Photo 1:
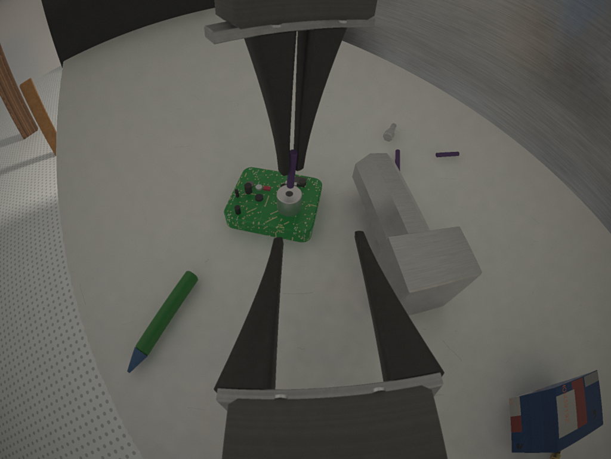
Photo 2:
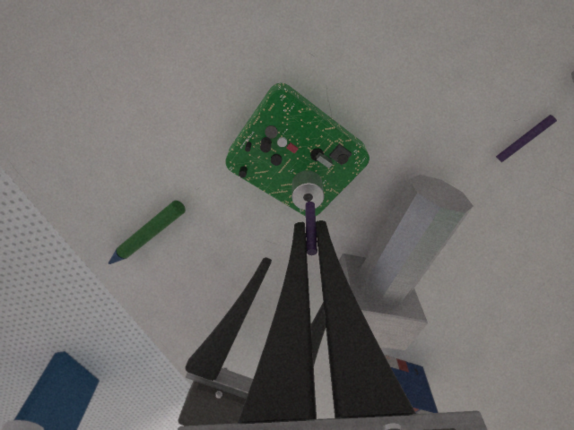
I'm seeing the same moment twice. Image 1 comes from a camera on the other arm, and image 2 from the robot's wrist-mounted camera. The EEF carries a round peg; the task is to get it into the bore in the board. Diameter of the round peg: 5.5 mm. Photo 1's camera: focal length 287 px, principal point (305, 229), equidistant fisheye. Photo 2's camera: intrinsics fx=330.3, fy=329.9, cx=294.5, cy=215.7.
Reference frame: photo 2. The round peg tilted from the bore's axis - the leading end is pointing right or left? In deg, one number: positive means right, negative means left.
2
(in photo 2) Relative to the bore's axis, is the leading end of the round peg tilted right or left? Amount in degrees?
Right, 2°
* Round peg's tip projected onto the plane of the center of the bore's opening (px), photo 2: (309, 197)
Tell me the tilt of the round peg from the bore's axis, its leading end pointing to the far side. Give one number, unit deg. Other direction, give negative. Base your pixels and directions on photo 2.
-7
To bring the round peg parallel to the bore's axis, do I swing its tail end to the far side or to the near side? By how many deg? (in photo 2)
Near side, 7°
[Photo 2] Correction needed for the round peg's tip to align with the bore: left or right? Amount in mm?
Left, 0.8 mm
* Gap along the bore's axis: 7.8 mm
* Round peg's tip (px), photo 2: (310, 204)
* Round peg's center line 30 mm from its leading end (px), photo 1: (292, 158)
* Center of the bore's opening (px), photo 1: (289, 193)
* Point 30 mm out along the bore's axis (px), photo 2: (310, 229)
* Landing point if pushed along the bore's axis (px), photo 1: (290, 193)
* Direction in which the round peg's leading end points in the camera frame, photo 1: [-0.09, 0.48, 0.87]
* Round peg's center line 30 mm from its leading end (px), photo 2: (311, 243)
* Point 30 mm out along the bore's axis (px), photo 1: (290, 163)
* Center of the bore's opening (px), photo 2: (308, 197)
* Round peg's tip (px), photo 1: (290, 185)
